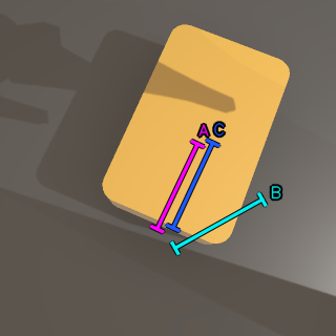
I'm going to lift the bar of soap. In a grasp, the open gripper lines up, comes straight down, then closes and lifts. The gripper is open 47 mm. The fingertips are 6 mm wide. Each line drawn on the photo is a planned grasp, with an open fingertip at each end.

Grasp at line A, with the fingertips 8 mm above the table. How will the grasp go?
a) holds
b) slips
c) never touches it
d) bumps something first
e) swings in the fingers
d
